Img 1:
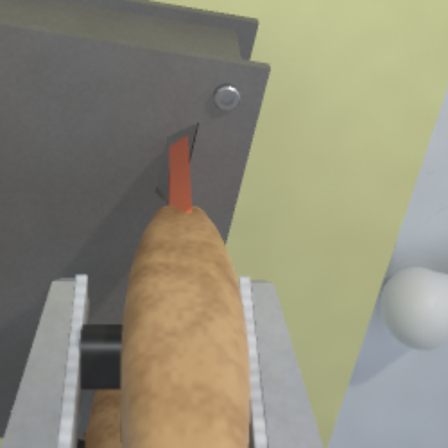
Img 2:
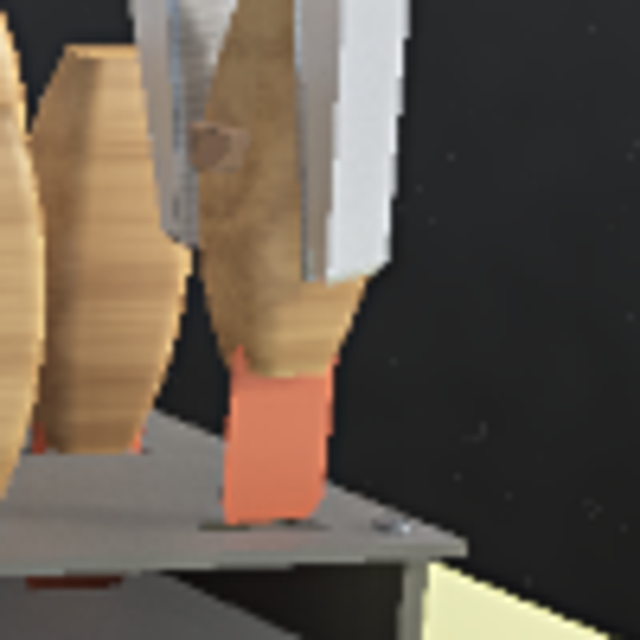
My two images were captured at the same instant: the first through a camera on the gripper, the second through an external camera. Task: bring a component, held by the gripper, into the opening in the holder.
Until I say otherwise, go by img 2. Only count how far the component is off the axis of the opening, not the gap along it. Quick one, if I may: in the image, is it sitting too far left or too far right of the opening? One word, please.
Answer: right
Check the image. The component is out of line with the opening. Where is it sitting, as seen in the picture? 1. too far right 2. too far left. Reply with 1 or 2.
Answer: 1
